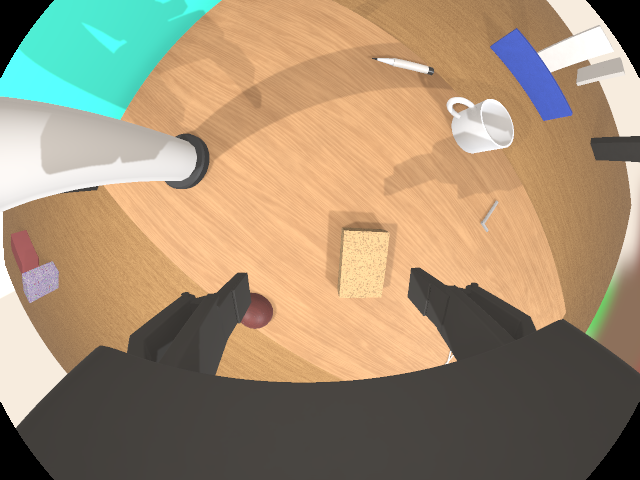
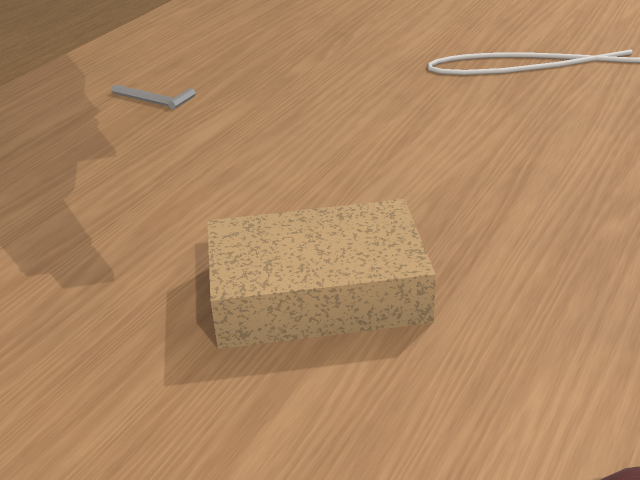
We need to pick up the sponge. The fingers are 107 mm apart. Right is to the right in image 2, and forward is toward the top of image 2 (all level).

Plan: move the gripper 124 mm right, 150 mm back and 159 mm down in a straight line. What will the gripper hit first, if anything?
Nothing
